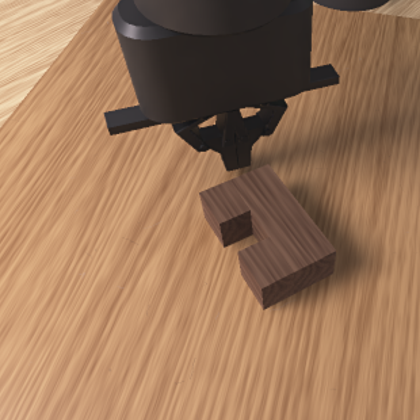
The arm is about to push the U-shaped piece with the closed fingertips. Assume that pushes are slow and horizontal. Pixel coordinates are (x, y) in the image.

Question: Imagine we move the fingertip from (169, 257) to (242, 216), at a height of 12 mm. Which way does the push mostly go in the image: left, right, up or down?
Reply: right

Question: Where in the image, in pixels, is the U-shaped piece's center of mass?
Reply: (269, 231)

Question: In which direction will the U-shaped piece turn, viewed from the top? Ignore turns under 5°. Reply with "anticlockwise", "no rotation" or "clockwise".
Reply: clockwise
